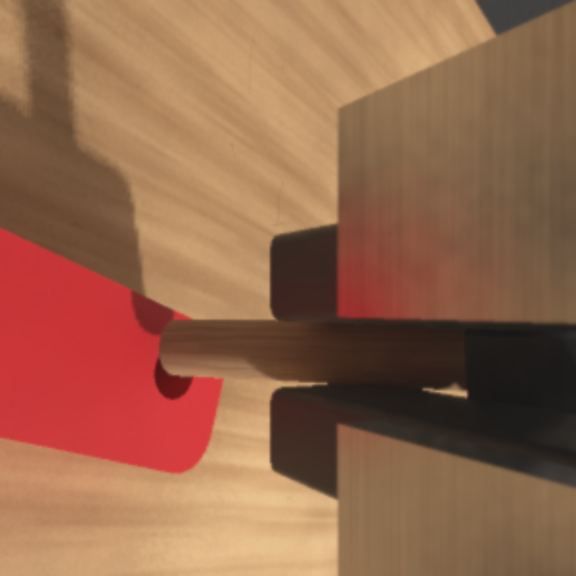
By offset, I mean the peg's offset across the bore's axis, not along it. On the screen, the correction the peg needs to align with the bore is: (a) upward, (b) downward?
(b) downward

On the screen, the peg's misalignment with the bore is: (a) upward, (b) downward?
(a) upward

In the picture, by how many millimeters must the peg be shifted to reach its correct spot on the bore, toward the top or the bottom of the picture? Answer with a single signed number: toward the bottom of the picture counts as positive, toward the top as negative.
+4 mm

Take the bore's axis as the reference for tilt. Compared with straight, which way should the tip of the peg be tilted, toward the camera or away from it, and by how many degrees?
Away from the camera, 7.2°

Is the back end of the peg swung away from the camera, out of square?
Yes

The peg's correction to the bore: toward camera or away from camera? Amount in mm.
Away from camera, 4 mm.
